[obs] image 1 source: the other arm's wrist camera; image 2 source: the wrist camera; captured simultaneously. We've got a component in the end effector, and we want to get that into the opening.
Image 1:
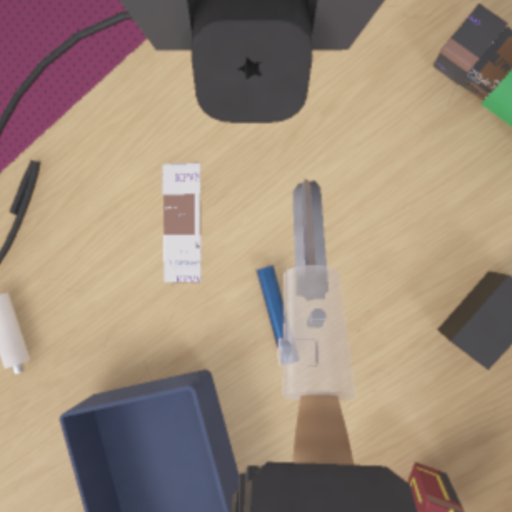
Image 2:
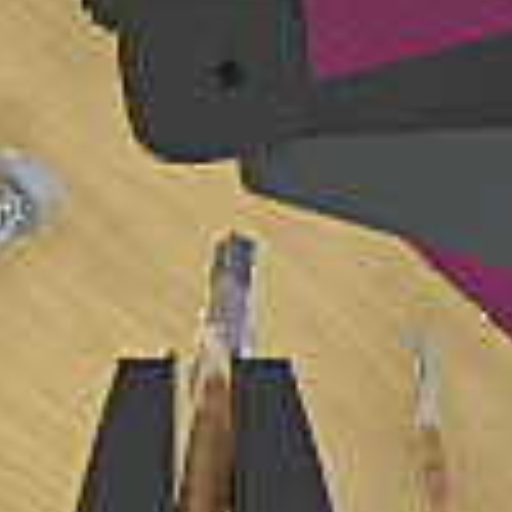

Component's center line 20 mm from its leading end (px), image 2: (224, 339)
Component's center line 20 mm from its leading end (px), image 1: (314, 318)

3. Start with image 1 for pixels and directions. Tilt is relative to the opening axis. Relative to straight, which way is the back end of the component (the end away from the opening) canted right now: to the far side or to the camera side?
Far side

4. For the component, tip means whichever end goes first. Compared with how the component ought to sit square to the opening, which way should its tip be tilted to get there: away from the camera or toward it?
Away from the camera
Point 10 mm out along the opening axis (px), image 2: (227, 112)
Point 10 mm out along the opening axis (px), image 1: (250, 111)
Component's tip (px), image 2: (236, 242)
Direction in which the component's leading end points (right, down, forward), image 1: [0.02, -0.89, 0.45]
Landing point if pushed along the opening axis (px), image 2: (240, 142)
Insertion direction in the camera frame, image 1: [0.02, -0.87, 0.49]

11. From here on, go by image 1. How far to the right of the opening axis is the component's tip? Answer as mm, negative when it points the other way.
7.9

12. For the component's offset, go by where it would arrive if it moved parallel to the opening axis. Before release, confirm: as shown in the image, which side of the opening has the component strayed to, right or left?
Right
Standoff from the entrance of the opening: 24.4 mm
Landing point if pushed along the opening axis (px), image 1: (298, 68)
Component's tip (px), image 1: (306, 183)
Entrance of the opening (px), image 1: (251, 69)
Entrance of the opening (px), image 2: (229, 75)

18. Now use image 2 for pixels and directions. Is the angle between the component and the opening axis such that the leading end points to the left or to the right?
Right

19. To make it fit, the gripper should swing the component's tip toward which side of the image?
Left
